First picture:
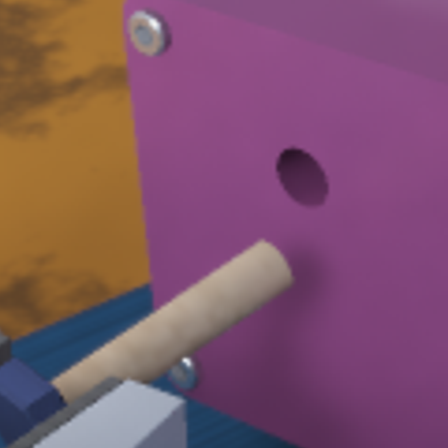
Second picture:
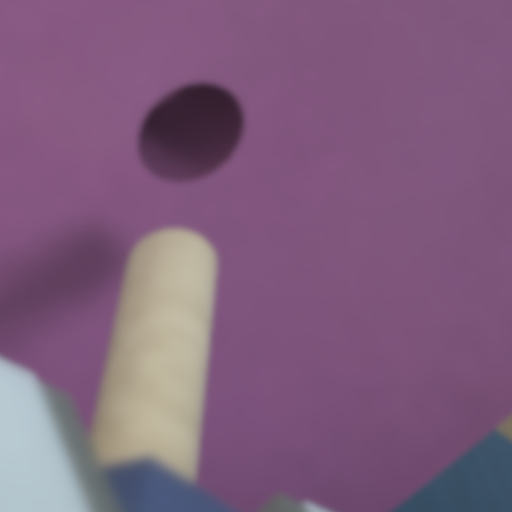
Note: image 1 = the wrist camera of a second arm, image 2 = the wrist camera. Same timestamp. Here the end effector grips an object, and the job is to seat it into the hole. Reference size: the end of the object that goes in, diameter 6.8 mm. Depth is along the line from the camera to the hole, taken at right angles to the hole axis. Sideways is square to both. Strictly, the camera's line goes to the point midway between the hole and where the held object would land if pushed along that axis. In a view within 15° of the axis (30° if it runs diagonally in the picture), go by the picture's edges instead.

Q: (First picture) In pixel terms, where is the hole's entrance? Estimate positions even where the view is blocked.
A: [302, 178]

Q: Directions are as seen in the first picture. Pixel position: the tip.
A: [274, 264]

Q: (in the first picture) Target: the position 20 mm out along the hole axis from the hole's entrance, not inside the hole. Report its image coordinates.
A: [196, 247]

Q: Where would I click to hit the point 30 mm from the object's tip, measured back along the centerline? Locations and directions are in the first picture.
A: [82, 395]

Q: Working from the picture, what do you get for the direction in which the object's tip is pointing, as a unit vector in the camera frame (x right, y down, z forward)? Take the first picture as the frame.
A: [0.75, -0.51, 0.43]

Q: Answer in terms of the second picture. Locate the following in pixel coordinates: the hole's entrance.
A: [190, 134]

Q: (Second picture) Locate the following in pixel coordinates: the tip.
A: [171, 267]

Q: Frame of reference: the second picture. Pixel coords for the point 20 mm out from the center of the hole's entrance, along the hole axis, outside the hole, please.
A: [255, 242]

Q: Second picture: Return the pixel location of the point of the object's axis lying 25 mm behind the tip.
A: [140, 458]

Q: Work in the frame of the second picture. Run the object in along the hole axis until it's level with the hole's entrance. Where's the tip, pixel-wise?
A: [150, 220]

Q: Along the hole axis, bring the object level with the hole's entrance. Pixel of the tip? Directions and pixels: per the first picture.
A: [319, 234]

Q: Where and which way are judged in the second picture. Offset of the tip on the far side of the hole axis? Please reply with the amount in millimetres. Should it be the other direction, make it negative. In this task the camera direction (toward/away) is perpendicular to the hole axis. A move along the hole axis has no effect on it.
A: +5.3

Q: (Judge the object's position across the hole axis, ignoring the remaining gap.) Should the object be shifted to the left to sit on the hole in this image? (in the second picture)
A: No

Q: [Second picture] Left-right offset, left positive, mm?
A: 5.7 mm

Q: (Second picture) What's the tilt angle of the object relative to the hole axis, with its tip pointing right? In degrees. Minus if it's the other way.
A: +14

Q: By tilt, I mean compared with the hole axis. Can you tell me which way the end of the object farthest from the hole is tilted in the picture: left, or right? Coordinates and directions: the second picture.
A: Left

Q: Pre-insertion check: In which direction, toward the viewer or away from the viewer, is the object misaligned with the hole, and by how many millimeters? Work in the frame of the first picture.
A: Away from the viewer, 3.4 mm

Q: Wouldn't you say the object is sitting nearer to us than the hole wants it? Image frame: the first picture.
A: No
